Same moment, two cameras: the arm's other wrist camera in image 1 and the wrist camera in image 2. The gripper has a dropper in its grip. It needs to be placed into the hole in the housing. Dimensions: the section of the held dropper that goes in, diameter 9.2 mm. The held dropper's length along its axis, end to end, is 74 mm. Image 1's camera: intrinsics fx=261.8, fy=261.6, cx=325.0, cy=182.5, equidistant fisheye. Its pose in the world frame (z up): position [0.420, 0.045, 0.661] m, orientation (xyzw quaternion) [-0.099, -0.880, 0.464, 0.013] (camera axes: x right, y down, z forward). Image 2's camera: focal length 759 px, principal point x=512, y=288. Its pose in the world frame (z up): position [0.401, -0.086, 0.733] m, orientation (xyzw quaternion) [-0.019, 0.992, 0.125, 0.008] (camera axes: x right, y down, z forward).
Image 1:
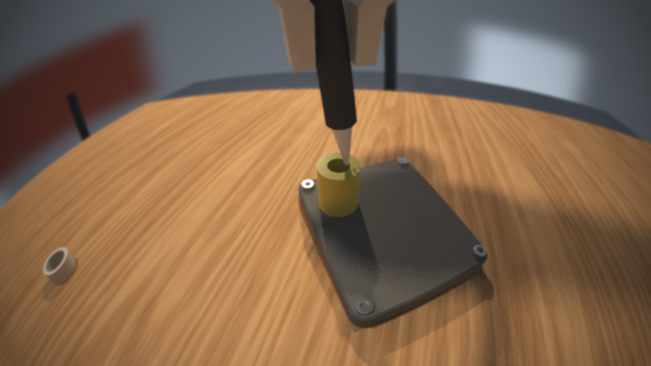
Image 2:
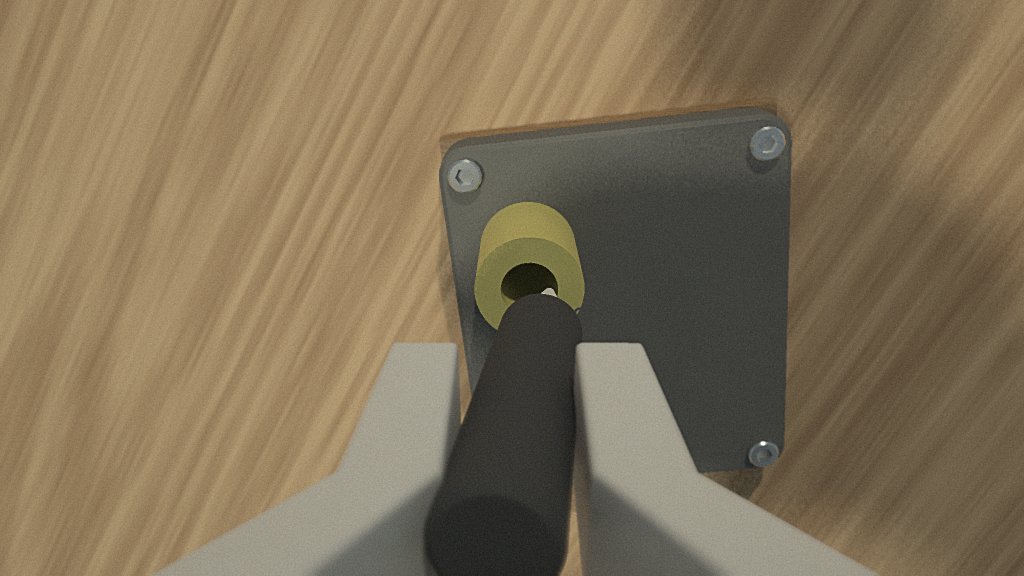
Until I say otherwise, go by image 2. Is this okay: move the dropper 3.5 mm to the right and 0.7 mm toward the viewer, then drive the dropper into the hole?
No. That move goes the wrong way. Tilt the dropper's rear end 6° to the right and 5° away from the viewer, pivoting on its tip. Shift the dropper 3.5 mm to the left and 0.7 mm toward the viewer. Then push it straight in.
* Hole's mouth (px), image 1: x=338, y=165
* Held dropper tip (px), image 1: x=346, y=164
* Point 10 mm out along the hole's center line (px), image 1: x=338, y=146
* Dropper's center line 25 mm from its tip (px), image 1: x=340, y=112
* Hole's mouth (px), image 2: x=529, y=289
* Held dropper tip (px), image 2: x=549, y=292
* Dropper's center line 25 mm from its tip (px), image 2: x=538, y=342
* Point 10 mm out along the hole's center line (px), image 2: x=530, y=312
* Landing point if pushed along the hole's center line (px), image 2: x=549, y=292
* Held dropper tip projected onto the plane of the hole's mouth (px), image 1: x=346, y=164
